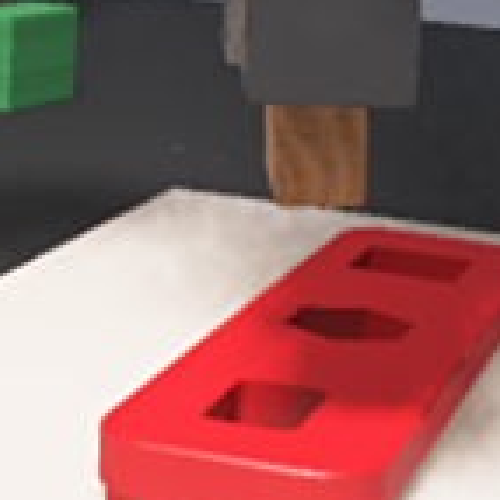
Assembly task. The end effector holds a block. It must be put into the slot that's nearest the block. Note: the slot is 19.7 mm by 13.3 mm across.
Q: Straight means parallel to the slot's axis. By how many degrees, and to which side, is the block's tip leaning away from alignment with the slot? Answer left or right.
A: 4.1 degrees, right
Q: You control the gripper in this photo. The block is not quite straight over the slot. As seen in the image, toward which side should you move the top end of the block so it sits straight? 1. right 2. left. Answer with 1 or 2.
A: 1
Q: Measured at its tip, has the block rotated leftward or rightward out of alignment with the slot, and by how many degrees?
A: Rightward, 4.1°
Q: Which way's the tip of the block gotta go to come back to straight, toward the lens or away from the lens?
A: Toward
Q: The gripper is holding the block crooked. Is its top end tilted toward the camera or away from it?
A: toward
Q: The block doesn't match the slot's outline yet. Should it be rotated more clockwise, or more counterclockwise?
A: It should be rotated more clockwise.
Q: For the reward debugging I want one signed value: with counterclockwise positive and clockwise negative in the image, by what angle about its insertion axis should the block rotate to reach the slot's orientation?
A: -22.2°
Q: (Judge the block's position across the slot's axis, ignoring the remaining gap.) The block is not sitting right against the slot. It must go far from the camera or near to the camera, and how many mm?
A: Near to the camera, by 6.3 mm.
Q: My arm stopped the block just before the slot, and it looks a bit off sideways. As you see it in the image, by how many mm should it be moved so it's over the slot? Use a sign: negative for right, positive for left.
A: +3.8 mm
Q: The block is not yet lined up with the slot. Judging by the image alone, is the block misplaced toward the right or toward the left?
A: Toward the right
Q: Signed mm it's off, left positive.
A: -3.8 mm
